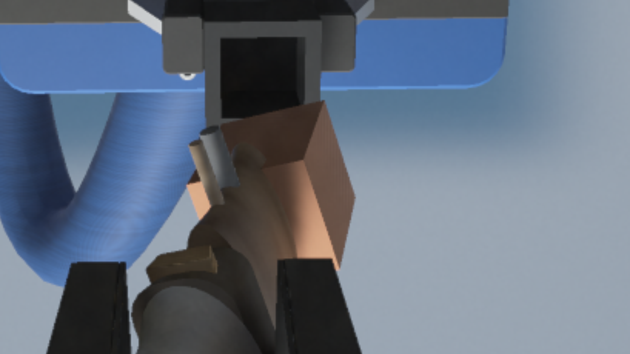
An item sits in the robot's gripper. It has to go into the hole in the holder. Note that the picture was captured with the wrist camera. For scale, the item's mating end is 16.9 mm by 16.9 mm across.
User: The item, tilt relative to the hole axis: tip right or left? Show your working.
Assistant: Tip at (289, 158)
50 mm back along its center line: (217, 344)
If it were straight, that would be at (325, 321)
The difference has a component of 111.2 px left
At about 9.04 px/mm, that's 111.2 / 9.04 = 12.3 mm
Its back end leans asin(12.3 / 50) = 14° that way, so its tip points right
So: right
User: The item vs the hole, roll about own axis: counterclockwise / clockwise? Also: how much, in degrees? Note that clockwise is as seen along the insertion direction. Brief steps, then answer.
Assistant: Across its tip, its midline runs from (242, 168) to (338, 147)
Matched to the hole, that would run from (239, 154) to (340, 162)
So it's rolled about 18° counterclockwise
So: counterclockwise, 18°
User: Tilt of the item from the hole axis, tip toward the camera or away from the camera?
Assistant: toward
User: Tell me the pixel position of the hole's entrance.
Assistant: (262, 78)
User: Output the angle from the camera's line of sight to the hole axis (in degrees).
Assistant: 16°
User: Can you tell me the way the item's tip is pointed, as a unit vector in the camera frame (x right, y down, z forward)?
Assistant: [0.24, -0.36, 0.90]
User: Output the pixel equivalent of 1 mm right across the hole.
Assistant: 4.9
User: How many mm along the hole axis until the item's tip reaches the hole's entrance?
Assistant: 48.3 mm
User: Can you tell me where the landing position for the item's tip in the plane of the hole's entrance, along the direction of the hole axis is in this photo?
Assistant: (270, 74)
